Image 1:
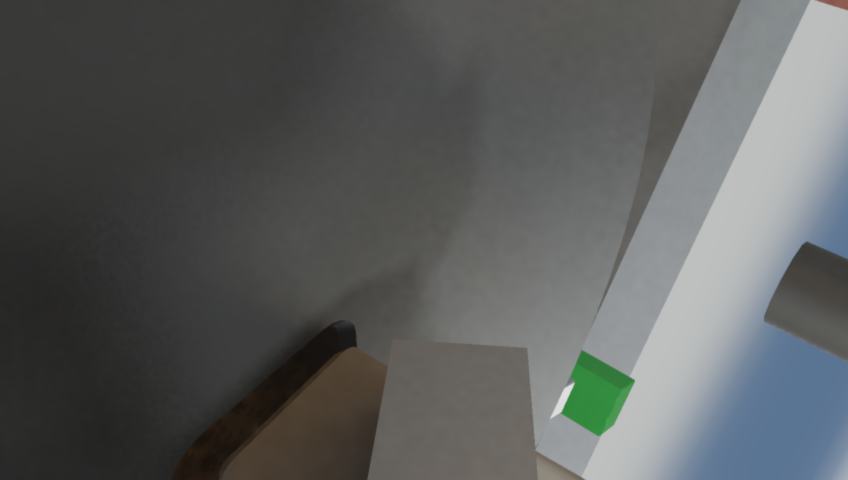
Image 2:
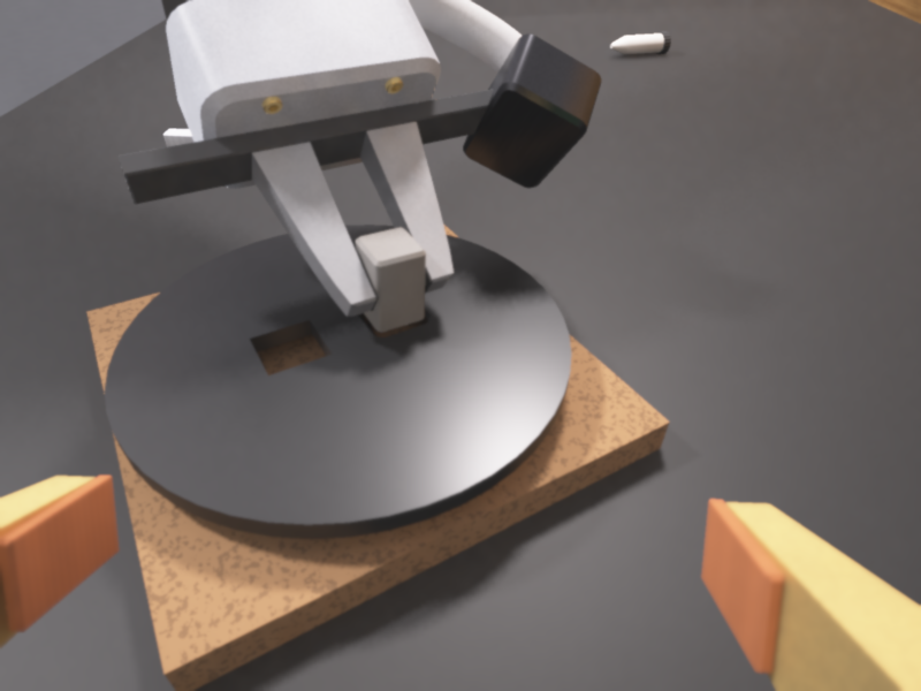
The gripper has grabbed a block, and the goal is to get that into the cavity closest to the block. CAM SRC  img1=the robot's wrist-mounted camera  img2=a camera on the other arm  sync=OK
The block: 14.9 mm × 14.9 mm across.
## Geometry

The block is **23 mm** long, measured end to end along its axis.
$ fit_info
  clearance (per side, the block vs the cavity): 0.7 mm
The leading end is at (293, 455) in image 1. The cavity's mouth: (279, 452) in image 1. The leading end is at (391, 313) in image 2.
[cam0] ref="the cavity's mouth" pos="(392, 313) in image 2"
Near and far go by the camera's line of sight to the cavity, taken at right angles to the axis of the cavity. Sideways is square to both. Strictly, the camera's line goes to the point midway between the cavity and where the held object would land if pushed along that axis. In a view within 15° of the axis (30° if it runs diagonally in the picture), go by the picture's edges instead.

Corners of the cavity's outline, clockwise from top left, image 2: (355, 306), (405, 291), (430, 319), (378, 337)
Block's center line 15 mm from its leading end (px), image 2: (390, 270)
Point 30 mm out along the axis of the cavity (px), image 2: (386, 220)
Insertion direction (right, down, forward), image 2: [-0.02, 0.77, 0.64]
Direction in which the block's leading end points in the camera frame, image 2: [-0.06, 0.76, 0.65]
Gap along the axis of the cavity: 0.6 mm
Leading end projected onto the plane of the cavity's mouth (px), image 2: (391, 315)
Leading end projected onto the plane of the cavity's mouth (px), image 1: (287, 450)

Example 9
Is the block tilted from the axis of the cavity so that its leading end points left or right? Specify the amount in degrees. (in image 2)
3° left

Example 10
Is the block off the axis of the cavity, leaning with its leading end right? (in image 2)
No

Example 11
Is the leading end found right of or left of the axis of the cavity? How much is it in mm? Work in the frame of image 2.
0.4 mm left

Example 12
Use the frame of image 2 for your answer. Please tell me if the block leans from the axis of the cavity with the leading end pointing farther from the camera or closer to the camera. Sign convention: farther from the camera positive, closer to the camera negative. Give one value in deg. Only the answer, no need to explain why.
1

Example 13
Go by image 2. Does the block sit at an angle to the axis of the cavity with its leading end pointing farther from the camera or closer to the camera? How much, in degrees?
1° farther

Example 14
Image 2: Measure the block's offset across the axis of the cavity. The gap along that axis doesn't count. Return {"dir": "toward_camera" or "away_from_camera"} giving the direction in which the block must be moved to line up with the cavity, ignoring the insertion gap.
{"dir": "away_from_camera"}

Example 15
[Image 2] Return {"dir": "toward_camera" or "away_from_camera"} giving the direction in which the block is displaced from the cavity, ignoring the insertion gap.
{"dir": "toward_camera"}
